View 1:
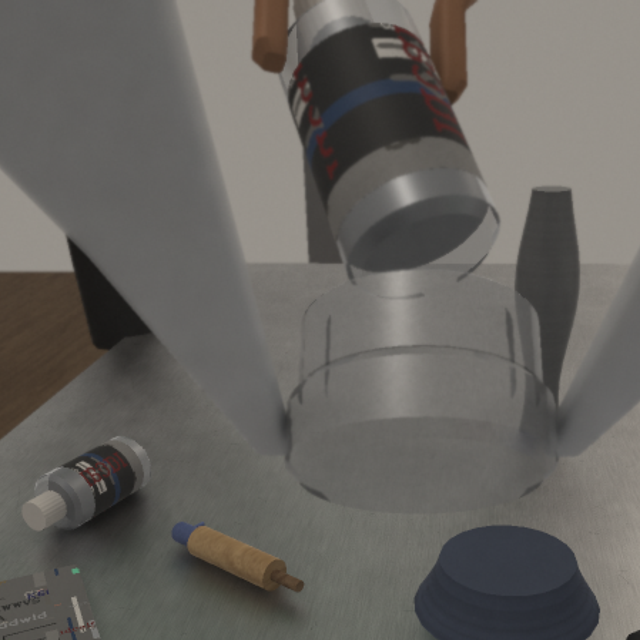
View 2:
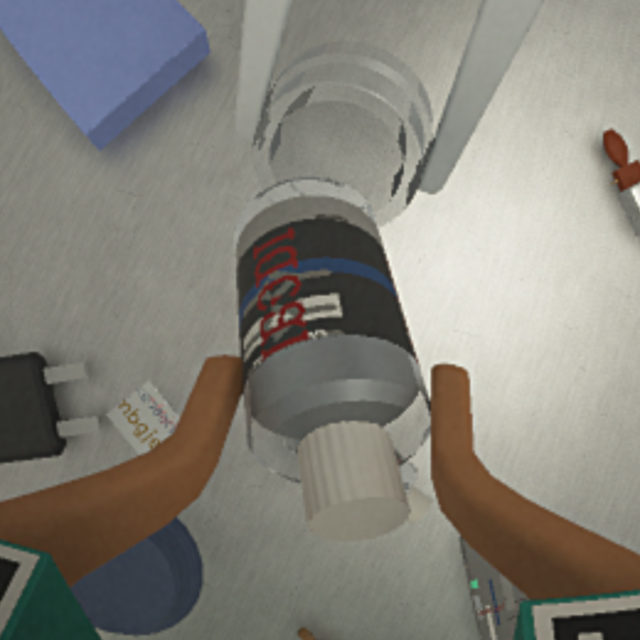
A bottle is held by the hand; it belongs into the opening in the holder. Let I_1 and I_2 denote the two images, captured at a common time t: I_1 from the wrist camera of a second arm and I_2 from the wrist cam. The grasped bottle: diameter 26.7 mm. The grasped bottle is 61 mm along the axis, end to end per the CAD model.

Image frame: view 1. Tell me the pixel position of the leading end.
(427, 259)
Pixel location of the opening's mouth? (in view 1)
(419, 329)
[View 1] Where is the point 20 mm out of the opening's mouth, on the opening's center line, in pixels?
(418, 217)
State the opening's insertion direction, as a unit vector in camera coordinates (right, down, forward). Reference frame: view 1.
[0.00, 0.93, -0.36]
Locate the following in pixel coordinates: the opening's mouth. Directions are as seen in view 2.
(335, 163)
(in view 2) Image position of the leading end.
(305, 227)
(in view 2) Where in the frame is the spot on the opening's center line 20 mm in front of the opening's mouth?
(318, 214)
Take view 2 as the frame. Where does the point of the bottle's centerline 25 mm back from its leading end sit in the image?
(321, 324)
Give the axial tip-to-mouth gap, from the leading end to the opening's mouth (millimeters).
16.2
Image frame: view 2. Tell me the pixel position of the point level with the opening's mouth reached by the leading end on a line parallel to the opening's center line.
(319, 186)
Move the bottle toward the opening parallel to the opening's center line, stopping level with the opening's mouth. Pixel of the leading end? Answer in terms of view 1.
(429, 348)
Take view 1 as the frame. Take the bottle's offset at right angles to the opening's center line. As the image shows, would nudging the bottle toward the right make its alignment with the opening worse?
Yes
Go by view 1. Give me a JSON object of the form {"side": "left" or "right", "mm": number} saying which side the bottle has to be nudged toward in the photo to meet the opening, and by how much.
{"side": "left", "mm": 1.5}
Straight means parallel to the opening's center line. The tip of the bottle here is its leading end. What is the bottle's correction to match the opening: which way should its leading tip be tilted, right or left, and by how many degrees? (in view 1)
Left, 18 degrees
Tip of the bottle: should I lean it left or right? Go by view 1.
Left.
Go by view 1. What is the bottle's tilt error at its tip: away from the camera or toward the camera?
The tip is off by 2° toward the camera.
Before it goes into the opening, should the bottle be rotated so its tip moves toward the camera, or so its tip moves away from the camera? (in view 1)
It should be rotated so its tip moves away from the camera.
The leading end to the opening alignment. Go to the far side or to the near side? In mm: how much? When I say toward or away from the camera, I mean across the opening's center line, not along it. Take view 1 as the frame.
6.4 mm to the near side
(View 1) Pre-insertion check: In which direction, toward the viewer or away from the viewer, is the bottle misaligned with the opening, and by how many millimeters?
Away from the viewer, 6.4 mm
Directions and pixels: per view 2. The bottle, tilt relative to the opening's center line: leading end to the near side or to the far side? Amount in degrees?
2 degrees to the near side
